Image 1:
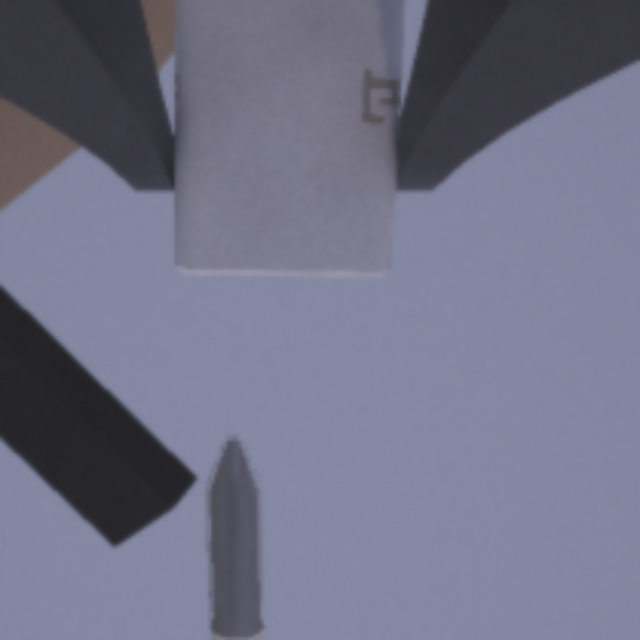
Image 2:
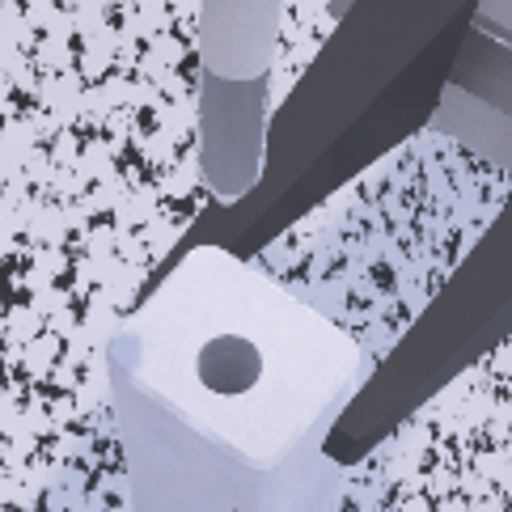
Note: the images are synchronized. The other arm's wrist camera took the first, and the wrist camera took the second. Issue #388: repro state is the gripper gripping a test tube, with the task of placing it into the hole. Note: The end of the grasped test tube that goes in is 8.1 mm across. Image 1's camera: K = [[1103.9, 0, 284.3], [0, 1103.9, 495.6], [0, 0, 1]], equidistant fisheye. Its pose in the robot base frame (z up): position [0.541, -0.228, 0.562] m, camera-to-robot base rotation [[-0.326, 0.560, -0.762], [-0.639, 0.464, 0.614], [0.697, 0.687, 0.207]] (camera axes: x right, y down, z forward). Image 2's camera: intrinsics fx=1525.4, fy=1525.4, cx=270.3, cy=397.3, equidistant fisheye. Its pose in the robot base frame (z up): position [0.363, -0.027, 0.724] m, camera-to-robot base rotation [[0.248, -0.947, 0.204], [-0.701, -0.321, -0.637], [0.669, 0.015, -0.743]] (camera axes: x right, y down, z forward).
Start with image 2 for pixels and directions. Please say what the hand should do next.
Tilt the test tube's tail end 2° to the left, pivoting on its leading end. Move the test tube 11.2 mm toward the viewer. Then push it straight in.
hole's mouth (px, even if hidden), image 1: (285, 255)
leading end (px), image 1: (233, 436)
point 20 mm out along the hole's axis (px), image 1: (281, 389)
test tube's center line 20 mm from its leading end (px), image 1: (235, 565)
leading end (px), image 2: (226, 198)
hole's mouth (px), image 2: (229, 364)
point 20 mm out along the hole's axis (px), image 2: (228, 295)
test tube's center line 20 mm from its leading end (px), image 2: (233, 104)
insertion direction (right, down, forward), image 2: [-0.02, 0.40, 0.92]
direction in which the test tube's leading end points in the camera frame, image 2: [-0.06, 0.41, 0.91]
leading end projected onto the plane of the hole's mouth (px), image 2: (226, 289)
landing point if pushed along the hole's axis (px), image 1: (235, 268)
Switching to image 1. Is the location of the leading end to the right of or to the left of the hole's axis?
left
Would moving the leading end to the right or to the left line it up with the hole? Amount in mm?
6.7 mm right
